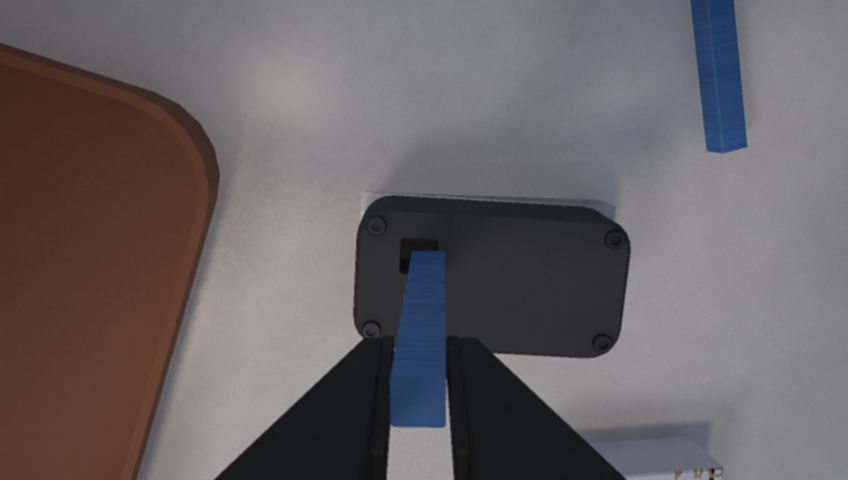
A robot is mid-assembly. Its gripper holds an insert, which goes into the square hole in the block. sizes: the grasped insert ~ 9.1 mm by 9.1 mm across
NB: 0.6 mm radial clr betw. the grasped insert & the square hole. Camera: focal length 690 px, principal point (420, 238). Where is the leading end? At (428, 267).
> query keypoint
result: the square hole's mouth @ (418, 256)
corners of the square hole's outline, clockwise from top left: (400, 237), (438, 239), (436, 276), (398, 273)
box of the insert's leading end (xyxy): [411, 250, 445, 283]
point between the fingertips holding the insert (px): (420, 351)
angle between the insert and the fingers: 6°
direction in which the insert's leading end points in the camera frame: [0.03, -0.25, 0.97]
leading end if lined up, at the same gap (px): (418, 260)
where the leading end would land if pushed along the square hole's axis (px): (428, 263)
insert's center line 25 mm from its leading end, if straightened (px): (431, 293)

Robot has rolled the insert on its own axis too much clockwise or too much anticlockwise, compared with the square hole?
anticlockwise

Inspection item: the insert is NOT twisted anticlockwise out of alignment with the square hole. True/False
False

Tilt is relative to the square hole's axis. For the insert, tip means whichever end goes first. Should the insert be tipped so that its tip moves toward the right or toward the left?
Its tip should move toward the left.

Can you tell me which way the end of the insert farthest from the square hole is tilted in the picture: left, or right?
Left

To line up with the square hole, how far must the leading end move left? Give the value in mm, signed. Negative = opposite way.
2.7

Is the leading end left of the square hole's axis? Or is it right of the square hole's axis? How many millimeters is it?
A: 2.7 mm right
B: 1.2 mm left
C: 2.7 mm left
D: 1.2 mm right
A

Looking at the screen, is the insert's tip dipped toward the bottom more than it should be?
No

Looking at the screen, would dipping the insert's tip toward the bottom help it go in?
Yes

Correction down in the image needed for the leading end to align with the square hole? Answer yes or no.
no

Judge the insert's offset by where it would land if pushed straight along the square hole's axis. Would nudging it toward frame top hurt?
No
